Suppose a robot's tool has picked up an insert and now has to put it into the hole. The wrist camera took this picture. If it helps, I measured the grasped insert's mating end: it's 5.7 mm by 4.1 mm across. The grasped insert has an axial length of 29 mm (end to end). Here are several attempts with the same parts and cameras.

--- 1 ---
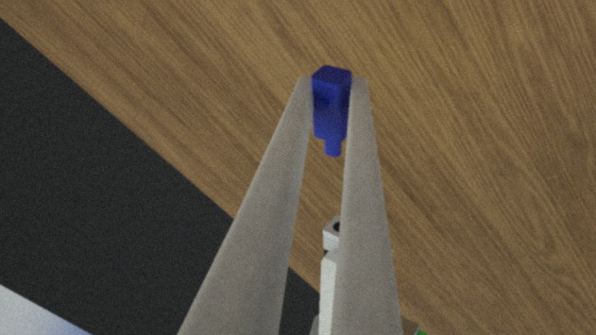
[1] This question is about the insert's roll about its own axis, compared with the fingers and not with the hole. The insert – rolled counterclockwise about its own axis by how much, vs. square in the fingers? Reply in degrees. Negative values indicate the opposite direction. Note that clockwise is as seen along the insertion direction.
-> -24
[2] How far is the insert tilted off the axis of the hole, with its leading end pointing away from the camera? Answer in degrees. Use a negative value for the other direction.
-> 0
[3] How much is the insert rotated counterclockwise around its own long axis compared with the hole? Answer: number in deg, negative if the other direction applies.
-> 6
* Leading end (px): (333, 152)

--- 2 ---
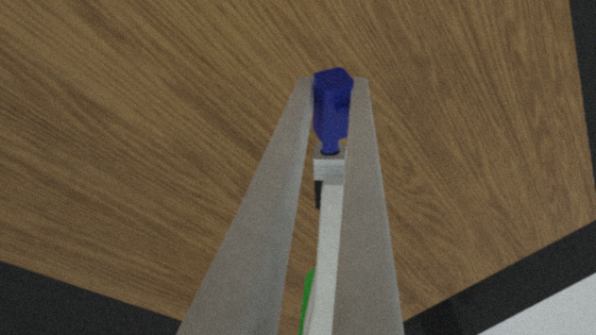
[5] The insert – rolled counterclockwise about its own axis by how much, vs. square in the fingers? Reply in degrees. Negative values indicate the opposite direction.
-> 29
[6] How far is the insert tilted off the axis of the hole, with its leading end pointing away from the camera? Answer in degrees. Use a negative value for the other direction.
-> 7
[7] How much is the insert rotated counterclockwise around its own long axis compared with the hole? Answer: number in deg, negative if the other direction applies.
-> 29
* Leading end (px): (330, 149)

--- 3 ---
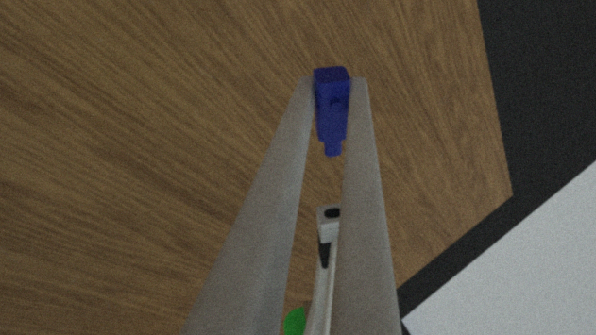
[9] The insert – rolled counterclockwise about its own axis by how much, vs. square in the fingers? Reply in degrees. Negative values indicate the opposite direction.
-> 14
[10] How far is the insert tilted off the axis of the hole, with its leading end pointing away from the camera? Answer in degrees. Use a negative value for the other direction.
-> 0
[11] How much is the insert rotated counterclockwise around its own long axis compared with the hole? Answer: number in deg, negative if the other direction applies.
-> 0
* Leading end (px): (333, 152)

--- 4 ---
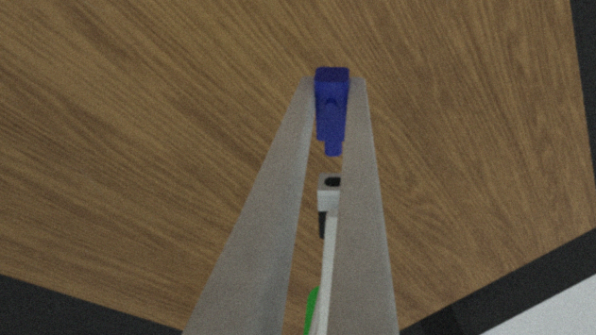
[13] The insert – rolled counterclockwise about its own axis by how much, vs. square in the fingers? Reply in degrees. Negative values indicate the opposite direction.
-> 0
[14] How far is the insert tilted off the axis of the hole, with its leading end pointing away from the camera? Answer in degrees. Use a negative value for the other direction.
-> 0
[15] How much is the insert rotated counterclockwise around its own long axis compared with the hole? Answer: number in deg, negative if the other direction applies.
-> 0
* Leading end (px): (333, 152)

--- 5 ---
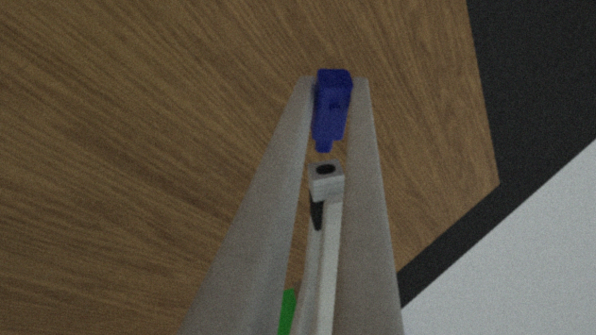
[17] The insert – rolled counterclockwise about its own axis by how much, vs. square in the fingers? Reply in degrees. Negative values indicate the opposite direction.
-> 12
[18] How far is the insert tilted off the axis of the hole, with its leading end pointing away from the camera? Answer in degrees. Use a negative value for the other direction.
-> 8
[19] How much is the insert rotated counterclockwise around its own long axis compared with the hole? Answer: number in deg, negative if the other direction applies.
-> -4
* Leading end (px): (323, 148)

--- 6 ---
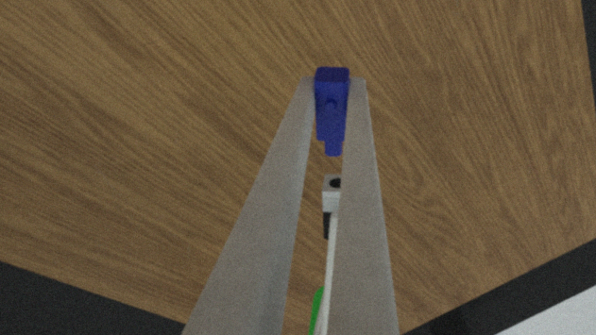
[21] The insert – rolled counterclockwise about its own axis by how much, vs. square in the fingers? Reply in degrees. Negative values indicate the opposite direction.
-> -2
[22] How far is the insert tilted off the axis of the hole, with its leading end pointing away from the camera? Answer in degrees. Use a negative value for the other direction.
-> 0
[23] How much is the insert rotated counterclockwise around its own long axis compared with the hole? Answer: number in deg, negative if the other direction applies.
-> 0
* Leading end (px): (333, 152)

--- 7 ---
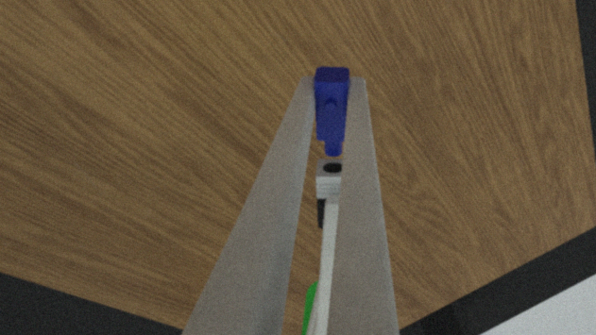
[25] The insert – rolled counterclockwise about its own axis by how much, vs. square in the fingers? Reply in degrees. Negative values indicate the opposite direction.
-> -1
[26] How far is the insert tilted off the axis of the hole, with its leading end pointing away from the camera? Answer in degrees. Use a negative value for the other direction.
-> 0
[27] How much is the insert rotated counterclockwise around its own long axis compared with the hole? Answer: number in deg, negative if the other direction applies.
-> -1
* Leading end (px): (333, 152)

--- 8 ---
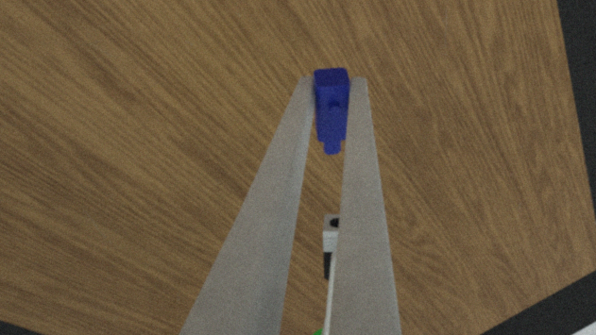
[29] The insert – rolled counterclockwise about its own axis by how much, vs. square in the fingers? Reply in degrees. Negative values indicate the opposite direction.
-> 12
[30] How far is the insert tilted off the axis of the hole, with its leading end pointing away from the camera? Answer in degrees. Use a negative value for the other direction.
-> 9
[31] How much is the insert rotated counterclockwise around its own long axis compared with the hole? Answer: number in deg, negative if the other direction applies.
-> 12
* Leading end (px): (332, 150)
